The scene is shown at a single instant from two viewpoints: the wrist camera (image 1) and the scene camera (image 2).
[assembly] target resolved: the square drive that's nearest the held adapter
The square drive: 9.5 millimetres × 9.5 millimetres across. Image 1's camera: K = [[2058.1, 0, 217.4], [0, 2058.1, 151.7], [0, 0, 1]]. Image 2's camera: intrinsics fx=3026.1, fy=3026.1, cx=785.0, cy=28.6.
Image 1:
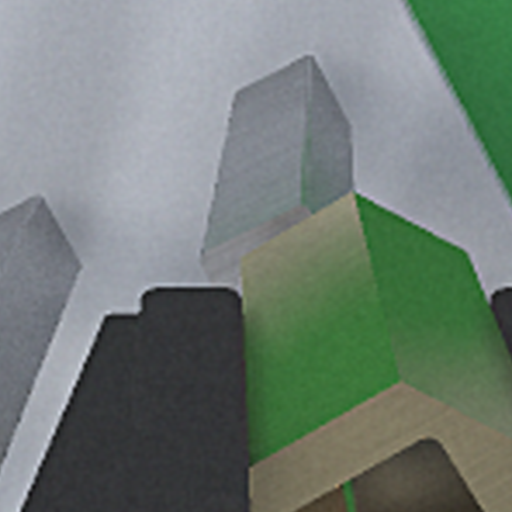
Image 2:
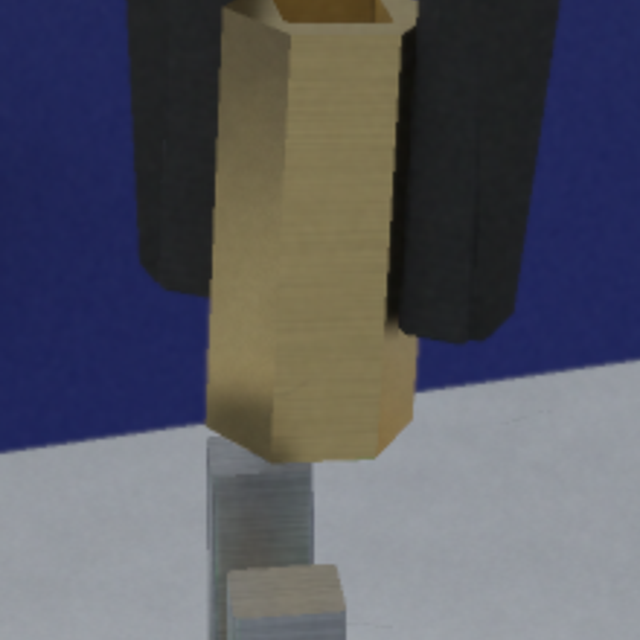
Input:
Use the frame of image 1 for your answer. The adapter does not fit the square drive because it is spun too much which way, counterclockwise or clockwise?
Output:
counterclockwise
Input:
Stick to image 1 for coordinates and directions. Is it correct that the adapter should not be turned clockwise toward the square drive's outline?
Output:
No
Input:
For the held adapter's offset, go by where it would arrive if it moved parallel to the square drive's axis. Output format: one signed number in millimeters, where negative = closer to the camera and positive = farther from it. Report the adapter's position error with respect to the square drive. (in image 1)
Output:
1.2
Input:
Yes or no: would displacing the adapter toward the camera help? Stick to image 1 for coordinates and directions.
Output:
Yes
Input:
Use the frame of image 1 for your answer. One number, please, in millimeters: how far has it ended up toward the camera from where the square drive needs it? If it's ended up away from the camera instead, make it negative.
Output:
-1.2 mm
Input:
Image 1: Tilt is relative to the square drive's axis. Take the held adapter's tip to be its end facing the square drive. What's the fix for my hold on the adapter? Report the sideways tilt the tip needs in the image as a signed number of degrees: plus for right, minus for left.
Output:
3°
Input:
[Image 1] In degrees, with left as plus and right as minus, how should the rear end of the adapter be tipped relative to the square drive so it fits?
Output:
+3°
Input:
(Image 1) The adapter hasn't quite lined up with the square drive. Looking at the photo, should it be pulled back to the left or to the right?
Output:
It should be pulled back to the left.
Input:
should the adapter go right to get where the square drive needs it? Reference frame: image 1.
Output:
no
